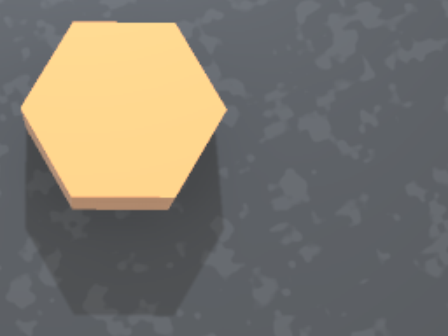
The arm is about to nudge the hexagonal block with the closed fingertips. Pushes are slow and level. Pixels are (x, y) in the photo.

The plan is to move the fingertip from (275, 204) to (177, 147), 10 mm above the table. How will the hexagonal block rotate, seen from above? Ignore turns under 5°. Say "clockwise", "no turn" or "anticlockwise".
no turn
